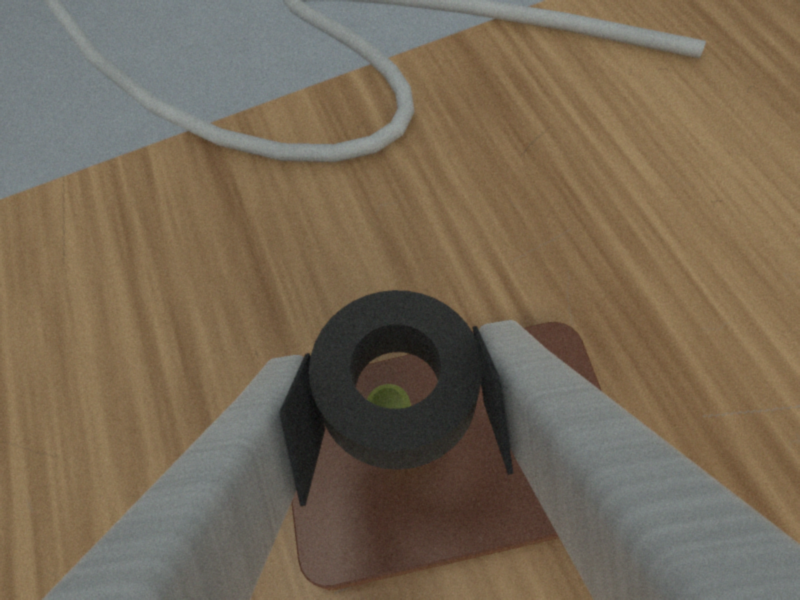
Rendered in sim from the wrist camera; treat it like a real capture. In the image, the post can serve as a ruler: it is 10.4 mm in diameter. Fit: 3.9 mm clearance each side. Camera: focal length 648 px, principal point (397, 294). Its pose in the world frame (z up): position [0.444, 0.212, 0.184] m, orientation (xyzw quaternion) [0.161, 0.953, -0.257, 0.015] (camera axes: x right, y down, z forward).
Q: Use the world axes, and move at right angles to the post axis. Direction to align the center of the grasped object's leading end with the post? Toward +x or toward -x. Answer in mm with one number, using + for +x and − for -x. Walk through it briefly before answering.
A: Move to the right ≈ -3.1 mm, along [-1.00, -0.01, 0.00]
Move further from the camera ≈ 1.3 mm, along [0.01, -1.00, 0.00]
x: -3.1 × -1.0 + 1.3 × 0.01 = 3.1 mm
Answer: 3.1
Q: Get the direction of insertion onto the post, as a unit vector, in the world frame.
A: [0.00, 0.00, -1.00]
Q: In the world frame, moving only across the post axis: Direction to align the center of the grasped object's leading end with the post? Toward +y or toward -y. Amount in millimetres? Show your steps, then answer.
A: Move to the right ≈ -3.1 mm, along [-1.00, -0.01, 0.00]
Move further from the camera ≈ 1.3 mm, along [0.01, -1.00, 0.00]
y: -3.1 × -0.01 + 1.3 × -1.0 = -1.3 mm
Answer: 1.3 mm -y
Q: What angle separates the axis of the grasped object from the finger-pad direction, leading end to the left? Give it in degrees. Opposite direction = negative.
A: 5
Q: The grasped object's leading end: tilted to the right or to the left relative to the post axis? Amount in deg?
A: 5° left
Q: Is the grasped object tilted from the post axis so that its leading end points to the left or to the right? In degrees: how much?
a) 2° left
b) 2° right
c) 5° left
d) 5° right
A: c
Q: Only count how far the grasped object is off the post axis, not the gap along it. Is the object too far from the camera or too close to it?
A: Too close to the camera, by 1.3 mm.
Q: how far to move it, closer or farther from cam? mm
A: farther, 1.3 mm
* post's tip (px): (386, 403)
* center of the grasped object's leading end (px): (397, 390)
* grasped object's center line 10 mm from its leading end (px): (396, 372)
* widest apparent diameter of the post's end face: 32 px
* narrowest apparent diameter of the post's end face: 30 px
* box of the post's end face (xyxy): [371, 387, 402, 418]
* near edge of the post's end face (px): (391, 417)
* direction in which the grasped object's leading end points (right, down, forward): [0.03, 0.50, 0.87]
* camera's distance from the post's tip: 15.0 cm
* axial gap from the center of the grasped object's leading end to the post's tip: 8.3 mm
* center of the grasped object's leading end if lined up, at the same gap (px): (382, 389)
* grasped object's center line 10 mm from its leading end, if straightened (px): (392, 372)
